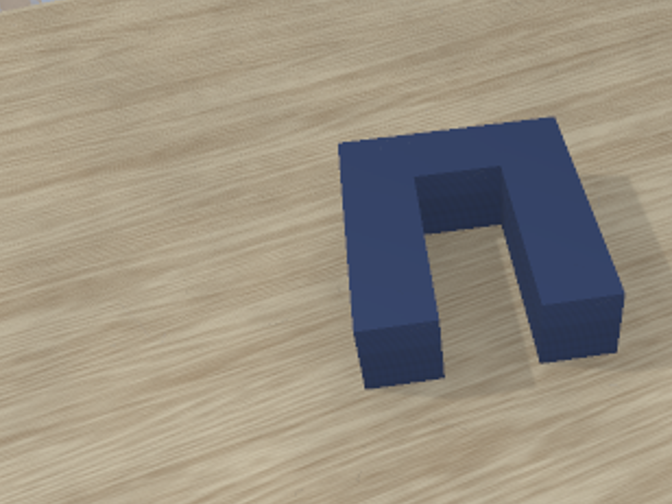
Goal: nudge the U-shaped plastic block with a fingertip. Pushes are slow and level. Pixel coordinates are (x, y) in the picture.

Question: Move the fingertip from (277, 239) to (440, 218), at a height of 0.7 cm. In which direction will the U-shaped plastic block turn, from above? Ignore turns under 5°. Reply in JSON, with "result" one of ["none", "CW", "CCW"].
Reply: {"result": "CW"}
